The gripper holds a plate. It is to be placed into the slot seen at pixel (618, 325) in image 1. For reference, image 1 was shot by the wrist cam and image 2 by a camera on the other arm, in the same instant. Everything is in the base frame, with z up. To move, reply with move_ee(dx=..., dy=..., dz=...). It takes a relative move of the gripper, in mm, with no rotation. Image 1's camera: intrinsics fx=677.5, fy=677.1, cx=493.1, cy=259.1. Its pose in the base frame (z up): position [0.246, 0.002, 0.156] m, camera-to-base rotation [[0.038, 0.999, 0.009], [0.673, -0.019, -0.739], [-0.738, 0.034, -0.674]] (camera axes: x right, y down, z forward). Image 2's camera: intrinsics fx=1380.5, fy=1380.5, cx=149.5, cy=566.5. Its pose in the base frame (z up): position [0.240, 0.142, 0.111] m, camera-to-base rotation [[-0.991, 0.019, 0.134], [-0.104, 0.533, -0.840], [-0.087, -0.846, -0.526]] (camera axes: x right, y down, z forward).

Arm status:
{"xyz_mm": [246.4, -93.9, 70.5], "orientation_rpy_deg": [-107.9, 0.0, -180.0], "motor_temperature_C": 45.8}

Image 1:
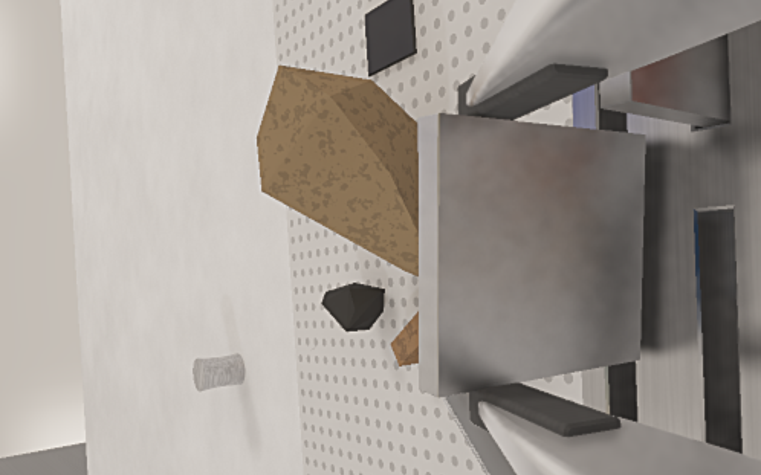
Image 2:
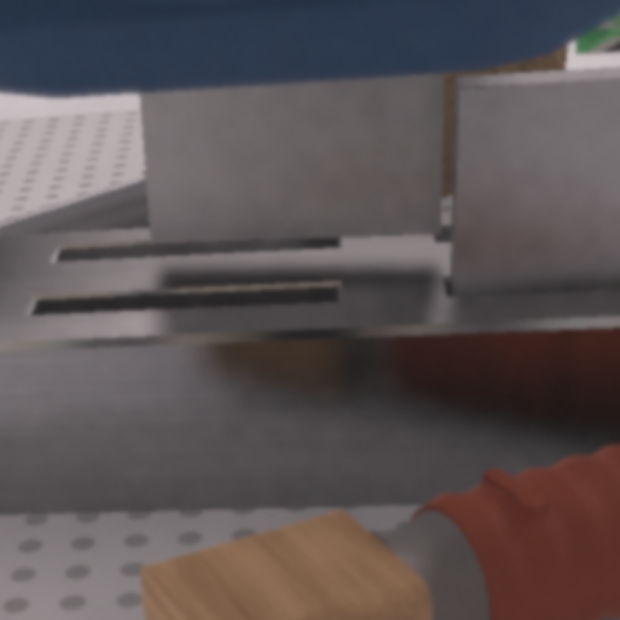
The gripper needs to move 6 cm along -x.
move_ee(dx=-60.0, dy=0.0, dz=0.0)

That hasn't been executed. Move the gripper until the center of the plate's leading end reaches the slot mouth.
move_ee(dx=17.8, dy=-7.1, dz=-3.6)
